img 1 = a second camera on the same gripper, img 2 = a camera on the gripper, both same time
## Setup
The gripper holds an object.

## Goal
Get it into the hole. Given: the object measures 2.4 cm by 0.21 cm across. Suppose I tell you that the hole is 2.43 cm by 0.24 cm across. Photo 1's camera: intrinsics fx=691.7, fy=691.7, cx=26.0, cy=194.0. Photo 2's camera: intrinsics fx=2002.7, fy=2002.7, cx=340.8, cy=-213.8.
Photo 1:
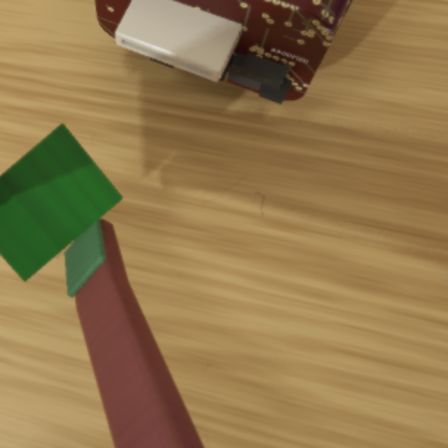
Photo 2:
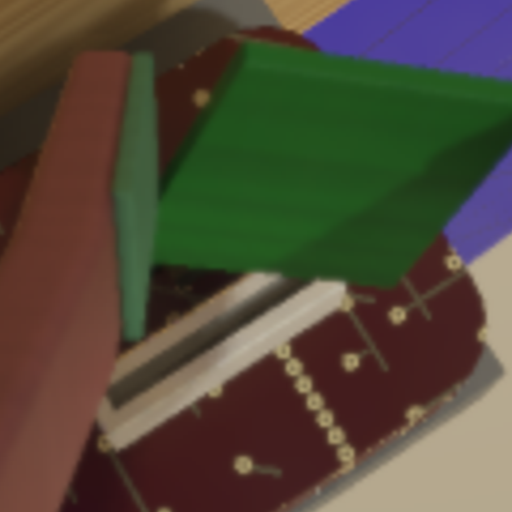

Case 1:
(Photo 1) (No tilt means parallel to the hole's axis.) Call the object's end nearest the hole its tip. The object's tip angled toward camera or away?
toward
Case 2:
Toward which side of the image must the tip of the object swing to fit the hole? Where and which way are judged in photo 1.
Left
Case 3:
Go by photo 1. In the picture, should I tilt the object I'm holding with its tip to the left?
Yes
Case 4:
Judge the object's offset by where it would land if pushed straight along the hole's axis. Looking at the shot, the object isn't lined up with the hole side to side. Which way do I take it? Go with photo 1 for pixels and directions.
Right
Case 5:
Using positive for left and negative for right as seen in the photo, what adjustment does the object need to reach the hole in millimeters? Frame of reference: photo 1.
-4.4 mm
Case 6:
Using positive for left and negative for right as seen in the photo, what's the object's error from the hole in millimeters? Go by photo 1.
+4.4 mm
